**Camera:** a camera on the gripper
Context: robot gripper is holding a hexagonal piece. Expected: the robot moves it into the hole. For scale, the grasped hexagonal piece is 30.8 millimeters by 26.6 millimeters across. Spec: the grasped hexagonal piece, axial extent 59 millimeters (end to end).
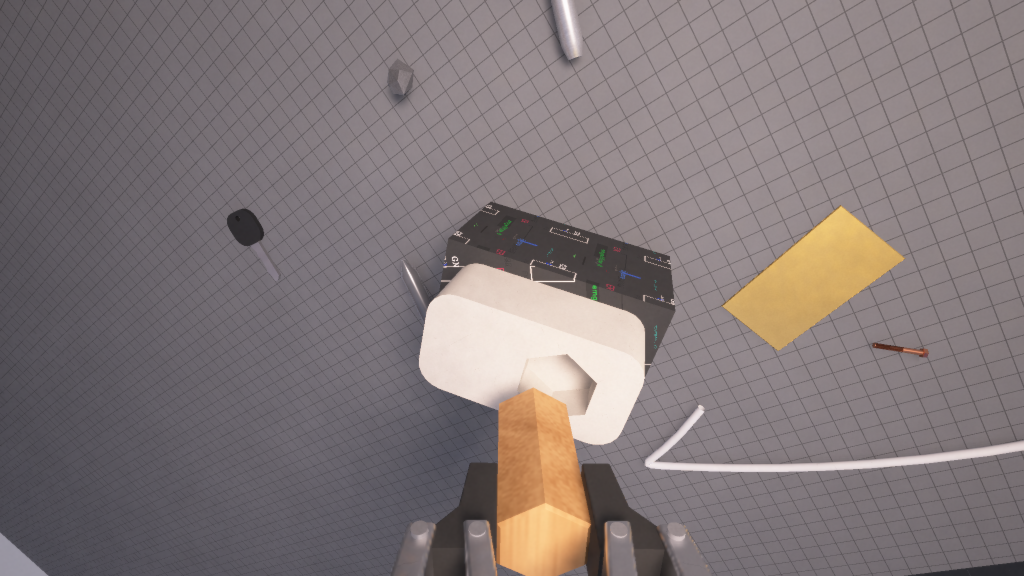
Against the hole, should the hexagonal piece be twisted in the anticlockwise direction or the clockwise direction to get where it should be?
clockwise
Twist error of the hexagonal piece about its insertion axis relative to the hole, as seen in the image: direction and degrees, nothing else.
counterclockwise 13°
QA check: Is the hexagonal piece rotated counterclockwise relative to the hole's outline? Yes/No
Yes
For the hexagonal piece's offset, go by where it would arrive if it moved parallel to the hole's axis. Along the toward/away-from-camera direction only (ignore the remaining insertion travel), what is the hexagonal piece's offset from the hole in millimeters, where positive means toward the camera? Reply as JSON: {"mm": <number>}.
{"mm": -6}
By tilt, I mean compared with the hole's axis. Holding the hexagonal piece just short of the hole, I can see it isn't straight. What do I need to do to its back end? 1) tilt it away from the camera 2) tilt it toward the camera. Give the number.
1
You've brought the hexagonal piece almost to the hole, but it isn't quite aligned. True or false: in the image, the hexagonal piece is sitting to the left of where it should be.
True
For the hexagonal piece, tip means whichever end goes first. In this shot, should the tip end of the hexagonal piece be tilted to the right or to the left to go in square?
It should be tilted to the right.
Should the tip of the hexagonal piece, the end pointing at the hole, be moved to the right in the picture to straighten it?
Yes
